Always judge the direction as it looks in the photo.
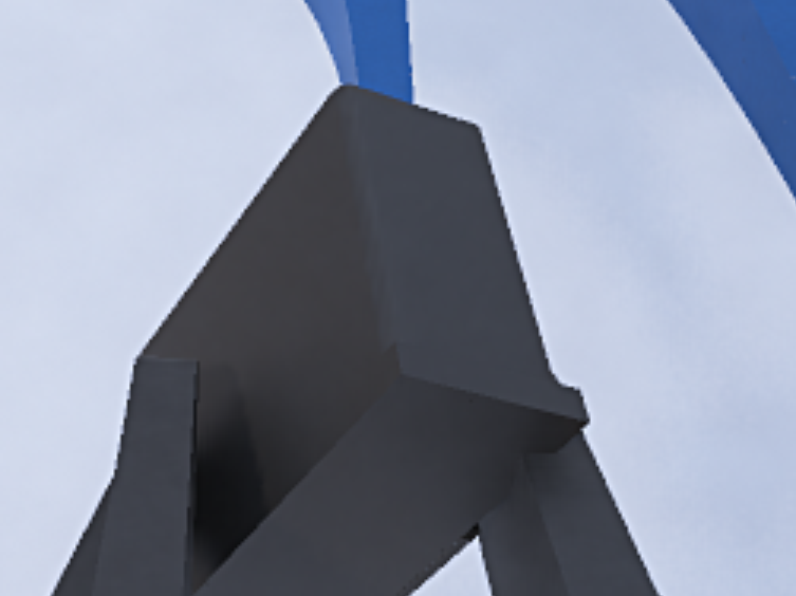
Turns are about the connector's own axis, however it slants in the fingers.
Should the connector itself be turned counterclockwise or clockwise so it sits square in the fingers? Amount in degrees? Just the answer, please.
counterclockwise, 26°
